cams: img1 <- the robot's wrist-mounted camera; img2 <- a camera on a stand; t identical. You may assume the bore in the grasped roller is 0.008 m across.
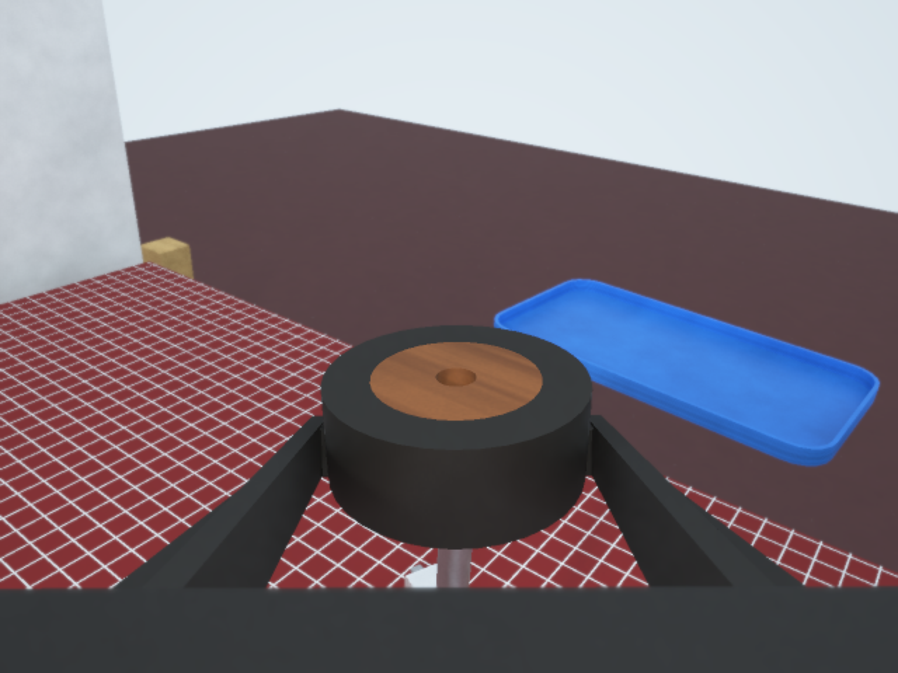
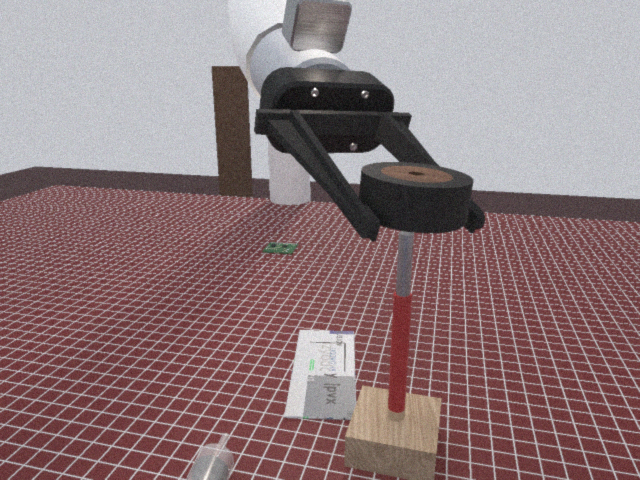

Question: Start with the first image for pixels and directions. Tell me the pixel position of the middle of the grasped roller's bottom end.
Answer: [456, 467]
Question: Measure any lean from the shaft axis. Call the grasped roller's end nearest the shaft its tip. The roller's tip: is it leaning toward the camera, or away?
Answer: toward
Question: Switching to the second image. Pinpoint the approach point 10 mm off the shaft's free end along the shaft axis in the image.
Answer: [407, 213]
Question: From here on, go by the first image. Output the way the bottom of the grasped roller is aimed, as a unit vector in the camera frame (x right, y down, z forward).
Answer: [0.01, 0.92, 0.40]
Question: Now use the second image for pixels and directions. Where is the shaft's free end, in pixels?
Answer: [406, 233]
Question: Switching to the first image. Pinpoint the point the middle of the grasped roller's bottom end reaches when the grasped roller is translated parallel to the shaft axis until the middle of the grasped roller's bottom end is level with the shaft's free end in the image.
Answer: [454, 503]
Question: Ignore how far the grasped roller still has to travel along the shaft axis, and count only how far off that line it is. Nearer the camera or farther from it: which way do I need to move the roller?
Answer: Nearer the camera.
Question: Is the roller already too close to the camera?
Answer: No
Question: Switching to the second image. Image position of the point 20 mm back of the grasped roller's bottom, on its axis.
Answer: [416, 175]
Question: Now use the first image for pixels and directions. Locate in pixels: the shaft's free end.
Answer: [457, 511]
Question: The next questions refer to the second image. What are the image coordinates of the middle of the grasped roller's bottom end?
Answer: [410, 215]
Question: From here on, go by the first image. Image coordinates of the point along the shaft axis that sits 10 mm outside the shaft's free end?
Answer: [459, 472]
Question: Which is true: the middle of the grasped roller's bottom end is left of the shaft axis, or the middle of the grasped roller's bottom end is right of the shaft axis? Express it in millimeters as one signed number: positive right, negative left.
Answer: -1
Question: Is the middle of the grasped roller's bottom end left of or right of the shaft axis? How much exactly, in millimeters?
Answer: Left, 1 mm
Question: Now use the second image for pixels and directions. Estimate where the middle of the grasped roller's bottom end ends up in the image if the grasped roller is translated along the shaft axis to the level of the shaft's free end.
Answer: [409, 234]
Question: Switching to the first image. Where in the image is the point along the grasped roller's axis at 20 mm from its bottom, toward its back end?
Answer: [456, 381]
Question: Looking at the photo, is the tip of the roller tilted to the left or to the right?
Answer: To the right.
